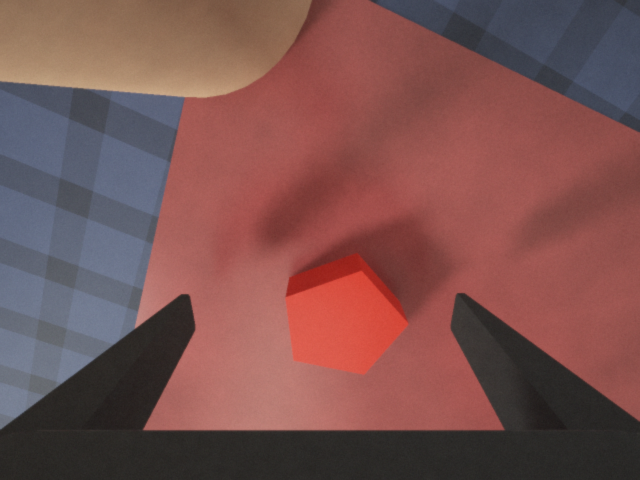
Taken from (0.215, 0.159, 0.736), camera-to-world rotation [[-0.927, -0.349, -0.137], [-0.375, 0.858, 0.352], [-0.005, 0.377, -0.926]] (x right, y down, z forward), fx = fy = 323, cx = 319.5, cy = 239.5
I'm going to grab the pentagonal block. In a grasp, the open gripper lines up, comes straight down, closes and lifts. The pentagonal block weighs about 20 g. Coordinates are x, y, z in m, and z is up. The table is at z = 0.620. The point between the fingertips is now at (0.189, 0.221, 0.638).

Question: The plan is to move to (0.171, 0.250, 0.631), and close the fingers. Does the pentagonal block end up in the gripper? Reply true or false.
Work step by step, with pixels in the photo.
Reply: Open fingertips: (225, 369) and (449, 368)
Their height above the table: 0.011 m
Way in: clear.
The fingers overlap it by 0.004 m from their tips.
They meet a corner or a slope.
That's too steep for friction to hold.
Answer: false
